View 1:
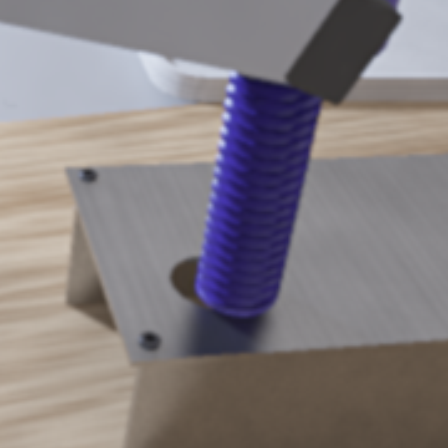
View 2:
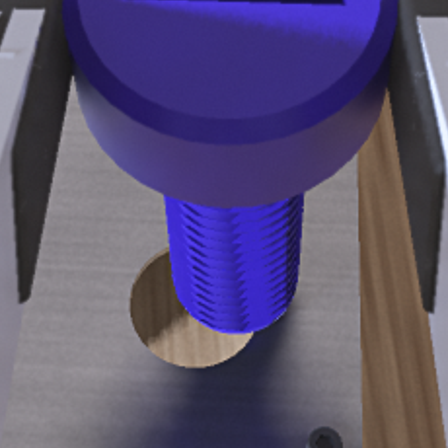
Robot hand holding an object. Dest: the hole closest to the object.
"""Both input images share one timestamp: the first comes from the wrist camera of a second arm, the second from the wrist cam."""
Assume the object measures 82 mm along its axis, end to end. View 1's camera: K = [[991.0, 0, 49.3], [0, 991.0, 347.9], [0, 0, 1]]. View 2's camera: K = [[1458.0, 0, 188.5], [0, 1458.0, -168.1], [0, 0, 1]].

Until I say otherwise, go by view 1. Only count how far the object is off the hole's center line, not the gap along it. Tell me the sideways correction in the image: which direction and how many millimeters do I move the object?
Left, 6.4 mm
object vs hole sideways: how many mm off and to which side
6.4 mm, right
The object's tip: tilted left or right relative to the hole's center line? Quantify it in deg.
3° right
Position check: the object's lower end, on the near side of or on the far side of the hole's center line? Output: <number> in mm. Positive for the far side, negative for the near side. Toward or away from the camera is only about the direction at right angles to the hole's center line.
-3.8
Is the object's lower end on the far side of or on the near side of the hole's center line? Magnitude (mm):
3.8 mm to the near side
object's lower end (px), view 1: x=237, y=291
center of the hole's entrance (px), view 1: x=211, y=281
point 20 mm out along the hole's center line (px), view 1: x=227, y=213
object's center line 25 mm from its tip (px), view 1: x=254, y=201
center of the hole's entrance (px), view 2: x=195, y=302
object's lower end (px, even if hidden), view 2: x=236, y=274
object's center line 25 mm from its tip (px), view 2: x=234, y=205
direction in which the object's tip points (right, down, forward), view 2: [0.04, 0.63, 0.77]
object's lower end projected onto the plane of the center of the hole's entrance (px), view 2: x=236, y=279
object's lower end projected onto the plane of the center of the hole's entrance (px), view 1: x=235, y=297
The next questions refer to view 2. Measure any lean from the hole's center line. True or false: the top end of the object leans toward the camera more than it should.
True
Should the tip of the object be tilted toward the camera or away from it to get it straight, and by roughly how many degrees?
Toward the camera, 3°
